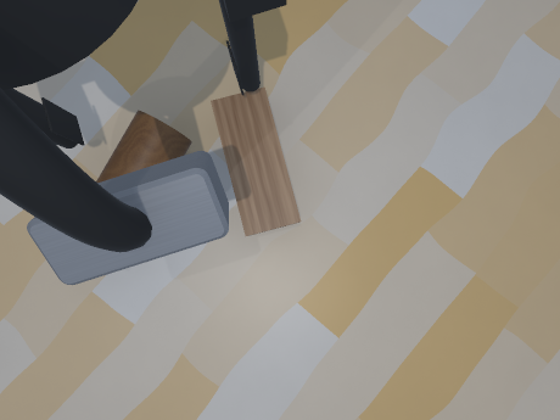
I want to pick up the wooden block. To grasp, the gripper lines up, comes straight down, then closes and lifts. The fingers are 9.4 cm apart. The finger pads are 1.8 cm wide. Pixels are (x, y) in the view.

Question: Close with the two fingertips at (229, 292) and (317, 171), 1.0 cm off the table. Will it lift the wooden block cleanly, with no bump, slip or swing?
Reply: No.
